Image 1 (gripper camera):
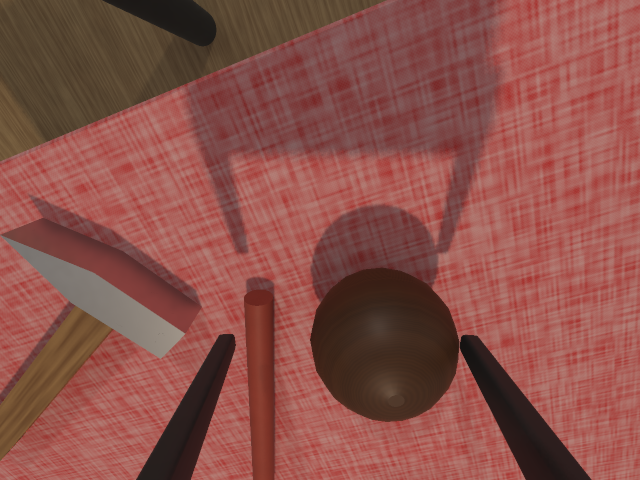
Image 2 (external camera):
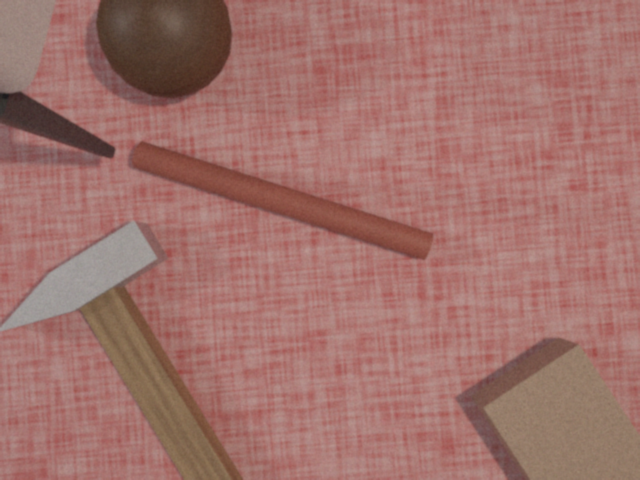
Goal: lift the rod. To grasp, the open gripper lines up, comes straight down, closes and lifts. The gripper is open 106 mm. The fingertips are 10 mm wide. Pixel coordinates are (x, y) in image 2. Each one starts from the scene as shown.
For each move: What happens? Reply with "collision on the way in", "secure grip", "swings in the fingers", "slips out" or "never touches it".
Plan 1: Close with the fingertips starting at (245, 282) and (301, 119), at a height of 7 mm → secure grip
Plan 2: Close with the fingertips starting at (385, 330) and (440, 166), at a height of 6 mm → secure grip
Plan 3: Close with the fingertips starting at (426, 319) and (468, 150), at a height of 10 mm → never touches it
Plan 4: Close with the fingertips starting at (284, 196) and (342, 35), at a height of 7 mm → collision on the way in
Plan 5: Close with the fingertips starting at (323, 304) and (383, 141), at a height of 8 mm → secure grip
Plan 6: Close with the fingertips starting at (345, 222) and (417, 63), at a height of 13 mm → collision on the way in
